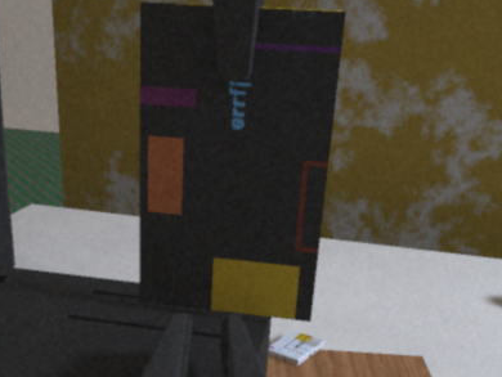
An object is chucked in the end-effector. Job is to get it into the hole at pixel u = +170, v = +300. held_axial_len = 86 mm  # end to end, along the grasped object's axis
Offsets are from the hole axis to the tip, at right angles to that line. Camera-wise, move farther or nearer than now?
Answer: Farther
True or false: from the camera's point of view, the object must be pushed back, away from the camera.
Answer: True
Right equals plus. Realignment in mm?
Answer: -17 mm
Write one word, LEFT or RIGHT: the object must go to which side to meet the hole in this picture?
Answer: LEFT
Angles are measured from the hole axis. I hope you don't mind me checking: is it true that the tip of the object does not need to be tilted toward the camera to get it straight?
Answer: Yes
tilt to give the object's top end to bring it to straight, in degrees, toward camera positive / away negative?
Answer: +2°
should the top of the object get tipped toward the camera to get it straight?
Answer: yes
